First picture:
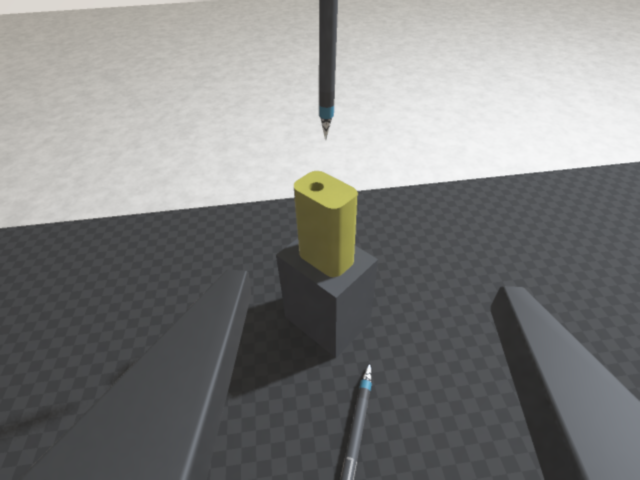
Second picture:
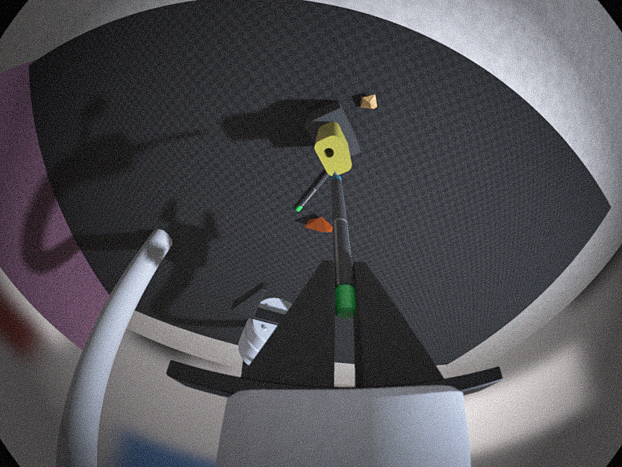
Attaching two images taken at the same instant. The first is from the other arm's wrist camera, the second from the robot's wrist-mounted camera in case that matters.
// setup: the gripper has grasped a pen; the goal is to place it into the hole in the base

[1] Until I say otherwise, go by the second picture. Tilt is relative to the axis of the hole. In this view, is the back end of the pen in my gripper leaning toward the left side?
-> No
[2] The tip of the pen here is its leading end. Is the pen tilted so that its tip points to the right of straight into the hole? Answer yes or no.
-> no
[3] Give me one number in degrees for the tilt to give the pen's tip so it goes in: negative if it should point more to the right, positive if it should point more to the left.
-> -2°
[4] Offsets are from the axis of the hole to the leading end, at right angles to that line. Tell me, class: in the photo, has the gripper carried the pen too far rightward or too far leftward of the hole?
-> It has carried it too far rightward.
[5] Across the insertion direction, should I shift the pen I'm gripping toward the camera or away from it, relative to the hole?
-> I should shift it toward the camera.
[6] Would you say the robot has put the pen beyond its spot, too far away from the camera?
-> Yes
